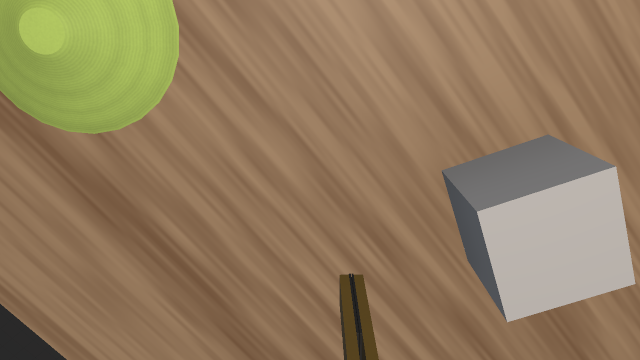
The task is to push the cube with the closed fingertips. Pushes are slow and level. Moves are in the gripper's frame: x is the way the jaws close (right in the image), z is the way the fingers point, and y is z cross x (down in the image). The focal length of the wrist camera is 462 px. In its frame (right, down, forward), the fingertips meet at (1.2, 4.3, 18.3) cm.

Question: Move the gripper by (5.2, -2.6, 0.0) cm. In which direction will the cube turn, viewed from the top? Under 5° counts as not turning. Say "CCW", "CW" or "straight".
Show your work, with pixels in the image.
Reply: The push goes from (350, 288) to (490, 224).
In the image, it goes mostly right.
The center of mass is at (529, 221). Projected to the push's height, it's at (537, 229).
The push's line passes above the center of mass.
Pushing right, above the center of mass, turns it clockwise.
Answer: CW

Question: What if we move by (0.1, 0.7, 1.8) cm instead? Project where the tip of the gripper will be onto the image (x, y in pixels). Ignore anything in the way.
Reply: (349, 281)
